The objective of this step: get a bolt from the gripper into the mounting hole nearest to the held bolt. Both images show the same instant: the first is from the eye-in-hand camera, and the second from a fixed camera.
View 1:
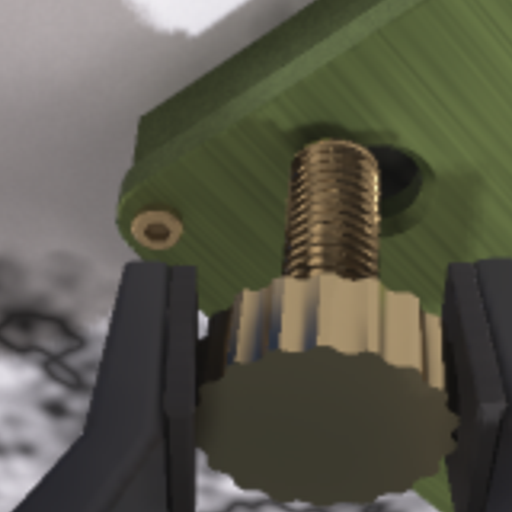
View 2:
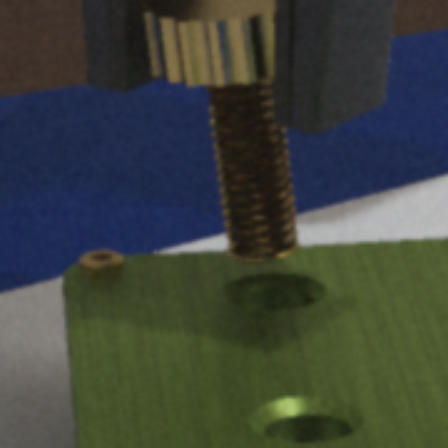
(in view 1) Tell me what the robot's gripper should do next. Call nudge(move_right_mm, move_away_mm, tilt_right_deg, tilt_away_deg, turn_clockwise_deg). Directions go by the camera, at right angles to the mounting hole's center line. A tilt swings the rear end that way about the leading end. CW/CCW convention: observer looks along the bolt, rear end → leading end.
nudge(4.4, 6.0, 4, -3, 0)

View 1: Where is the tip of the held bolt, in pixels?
(334, 170)

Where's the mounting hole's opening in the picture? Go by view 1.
(376, 192)

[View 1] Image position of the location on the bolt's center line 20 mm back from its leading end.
(329, 302)

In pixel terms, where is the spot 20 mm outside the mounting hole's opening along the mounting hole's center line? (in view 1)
(390, 311)

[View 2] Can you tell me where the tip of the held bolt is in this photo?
(264, 250)

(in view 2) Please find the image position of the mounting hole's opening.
(273, 291)

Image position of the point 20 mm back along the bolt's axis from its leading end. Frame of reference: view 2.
(246, 110)

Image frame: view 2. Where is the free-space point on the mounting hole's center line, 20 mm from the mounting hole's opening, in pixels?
(270, 148)

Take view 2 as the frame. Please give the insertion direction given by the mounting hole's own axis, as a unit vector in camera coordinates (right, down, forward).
[0.04, 0.91, 0.41]

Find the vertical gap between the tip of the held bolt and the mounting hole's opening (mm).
3.0

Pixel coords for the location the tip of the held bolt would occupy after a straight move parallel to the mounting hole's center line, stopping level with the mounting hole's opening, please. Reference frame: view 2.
(264, 272)

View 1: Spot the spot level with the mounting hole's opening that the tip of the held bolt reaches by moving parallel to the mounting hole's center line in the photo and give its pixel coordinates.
(333, 154)

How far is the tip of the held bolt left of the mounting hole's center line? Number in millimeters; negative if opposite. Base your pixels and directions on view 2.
1.2

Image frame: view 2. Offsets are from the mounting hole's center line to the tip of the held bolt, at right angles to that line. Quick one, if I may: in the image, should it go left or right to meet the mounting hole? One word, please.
right

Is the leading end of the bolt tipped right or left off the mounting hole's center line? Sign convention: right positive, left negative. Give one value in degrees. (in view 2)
5.3

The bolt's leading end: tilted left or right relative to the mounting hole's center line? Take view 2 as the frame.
Right
